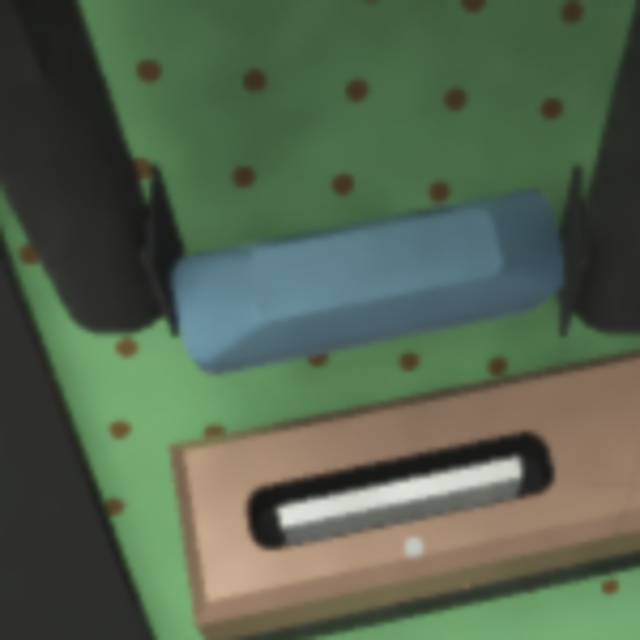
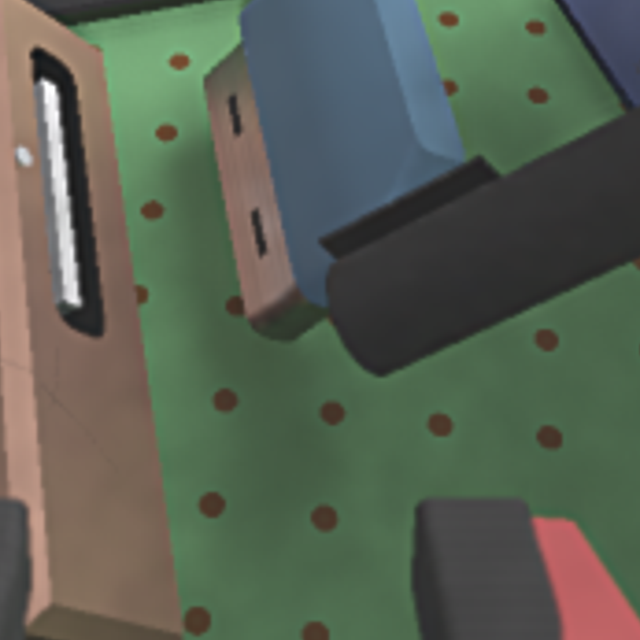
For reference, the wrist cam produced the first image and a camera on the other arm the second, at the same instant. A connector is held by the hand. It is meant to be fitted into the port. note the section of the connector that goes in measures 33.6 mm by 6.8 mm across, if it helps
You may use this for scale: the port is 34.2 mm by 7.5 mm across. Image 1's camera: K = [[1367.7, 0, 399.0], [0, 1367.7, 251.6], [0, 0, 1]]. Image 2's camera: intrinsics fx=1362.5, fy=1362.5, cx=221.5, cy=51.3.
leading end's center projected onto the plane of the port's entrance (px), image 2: (175, 239)
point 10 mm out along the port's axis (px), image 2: (142, 137)
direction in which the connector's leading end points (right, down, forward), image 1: [-0.08, 0.19, 0.98]
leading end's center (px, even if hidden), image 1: (360, 306)
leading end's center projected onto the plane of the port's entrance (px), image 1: (362, 341)
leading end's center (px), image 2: (246, 200)
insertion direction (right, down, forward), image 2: [-0.79, 0.48, 0.38]

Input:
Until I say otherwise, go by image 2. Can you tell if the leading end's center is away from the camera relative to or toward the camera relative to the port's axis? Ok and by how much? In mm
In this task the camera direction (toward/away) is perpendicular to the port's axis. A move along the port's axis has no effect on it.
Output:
away, 15 mm

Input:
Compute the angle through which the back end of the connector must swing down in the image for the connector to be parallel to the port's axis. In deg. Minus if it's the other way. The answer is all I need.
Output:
9

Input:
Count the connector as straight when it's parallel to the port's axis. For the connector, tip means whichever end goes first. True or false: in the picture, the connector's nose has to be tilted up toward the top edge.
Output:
True
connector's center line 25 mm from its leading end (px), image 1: (374, 266)

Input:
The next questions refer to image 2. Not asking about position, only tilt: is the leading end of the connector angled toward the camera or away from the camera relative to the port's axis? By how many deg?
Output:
away, 14°
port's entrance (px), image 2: (66, 182)
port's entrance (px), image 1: (401, 489)
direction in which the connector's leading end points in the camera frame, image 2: [-0.60, 0.57, 0.56]
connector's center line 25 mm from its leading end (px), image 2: (403, 69)

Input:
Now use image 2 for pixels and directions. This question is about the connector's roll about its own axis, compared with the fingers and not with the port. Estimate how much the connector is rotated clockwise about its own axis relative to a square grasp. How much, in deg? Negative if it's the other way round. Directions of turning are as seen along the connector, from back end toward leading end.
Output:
-12

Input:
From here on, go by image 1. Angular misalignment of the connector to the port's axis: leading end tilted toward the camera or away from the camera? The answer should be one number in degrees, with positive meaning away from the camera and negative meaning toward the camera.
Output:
16

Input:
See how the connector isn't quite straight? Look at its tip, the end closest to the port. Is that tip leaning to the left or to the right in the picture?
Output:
Left

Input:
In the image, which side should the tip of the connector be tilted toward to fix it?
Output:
Right
